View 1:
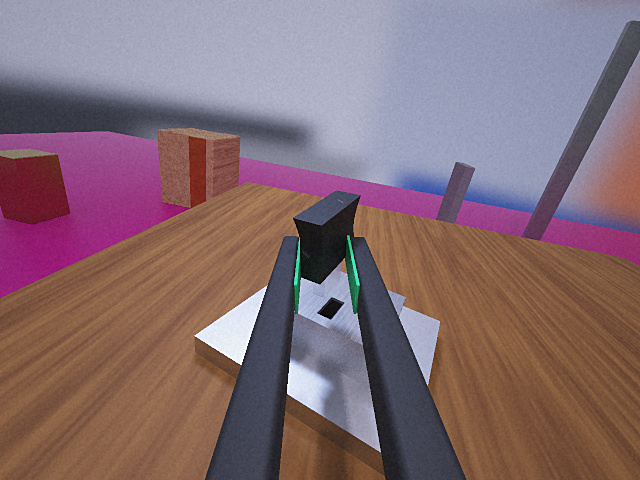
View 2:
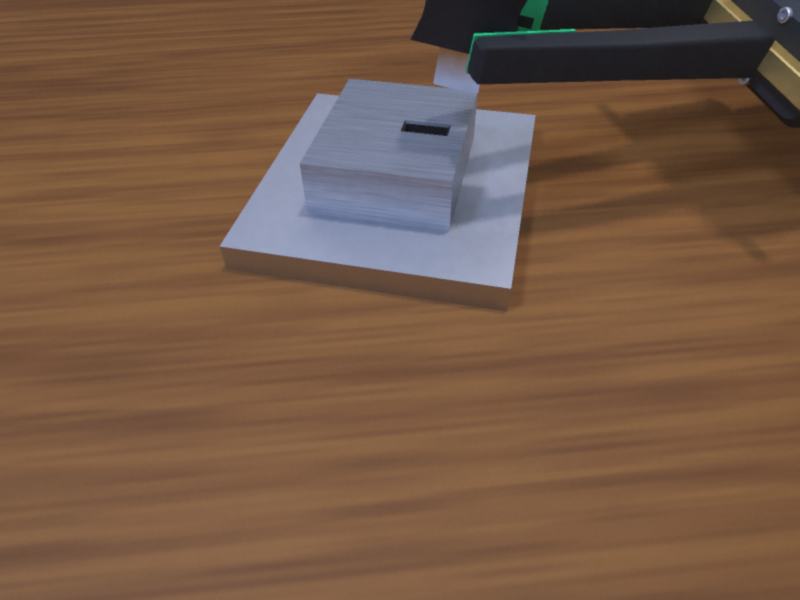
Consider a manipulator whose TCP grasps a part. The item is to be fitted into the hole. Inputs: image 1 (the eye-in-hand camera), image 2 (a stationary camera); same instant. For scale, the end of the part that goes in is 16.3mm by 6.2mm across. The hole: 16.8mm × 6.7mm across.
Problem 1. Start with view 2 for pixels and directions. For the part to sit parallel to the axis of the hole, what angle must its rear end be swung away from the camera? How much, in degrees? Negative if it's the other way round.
6

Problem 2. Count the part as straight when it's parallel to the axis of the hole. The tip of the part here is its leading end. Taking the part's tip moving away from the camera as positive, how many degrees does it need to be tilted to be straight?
-6°

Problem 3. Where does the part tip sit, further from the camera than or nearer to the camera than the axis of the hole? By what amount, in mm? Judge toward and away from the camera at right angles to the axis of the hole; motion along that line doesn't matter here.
nearer, 3 mm

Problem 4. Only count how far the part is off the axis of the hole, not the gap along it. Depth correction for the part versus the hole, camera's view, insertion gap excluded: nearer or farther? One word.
farther

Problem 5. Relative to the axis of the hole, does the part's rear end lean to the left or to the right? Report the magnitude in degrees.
right, 8°

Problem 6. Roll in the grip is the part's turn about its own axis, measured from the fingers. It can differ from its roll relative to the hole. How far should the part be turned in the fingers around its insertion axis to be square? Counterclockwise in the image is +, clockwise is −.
30°
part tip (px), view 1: [326, 286]
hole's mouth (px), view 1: [331, 307]
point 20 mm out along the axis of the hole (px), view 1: [338, 276]
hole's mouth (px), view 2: [425, 127]
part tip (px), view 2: [456, 85]
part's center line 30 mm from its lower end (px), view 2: [474, 3]
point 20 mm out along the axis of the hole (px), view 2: [426, 78]
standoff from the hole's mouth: 19 mm
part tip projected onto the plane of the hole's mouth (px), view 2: [454, 132]
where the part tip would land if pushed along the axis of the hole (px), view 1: [320, 317]

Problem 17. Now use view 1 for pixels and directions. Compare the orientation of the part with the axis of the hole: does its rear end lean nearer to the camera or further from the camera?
nearer

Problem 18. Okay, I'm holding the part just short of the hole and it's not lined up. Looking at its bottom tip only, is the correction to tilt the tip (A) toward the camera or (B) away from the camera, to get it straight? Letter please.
A
